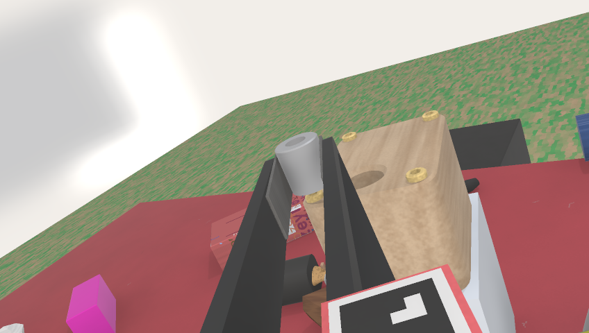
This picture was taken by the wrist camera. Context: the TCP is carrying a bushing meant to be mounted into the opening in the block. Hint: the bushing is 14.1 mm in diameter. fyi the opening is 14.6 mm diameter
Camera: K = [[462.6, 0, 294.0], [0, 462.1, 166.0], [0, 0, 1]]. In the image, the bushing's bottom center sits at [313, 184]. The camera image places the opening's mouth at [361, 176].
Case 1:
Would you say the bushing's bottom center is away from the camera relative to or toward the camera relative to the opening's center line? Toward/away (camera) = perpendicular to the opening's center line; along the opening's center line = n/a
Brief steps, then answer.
Bottom at [313, 184], opening at [361, 176]
Gap along the axis ≈ 7.4 mm
Pushed straight in, it lands at [321, 204]
Its miss has a component of 10.6 px toward the camera
Scale that way ≈ 1.18 px/mm
Offset = 10.6 / 1.18 = 9.0 mm
So: Toward
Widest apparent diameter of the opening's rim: 43 px
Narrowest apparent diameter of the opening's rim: 16 px
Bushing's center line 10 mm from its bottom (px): [301, 156]
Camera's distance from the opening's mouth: 15.9 cm
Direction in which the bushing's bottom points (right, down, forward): [0.37, 0.87, 0.31]
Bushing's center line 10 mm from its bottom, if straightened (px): [301, 156]
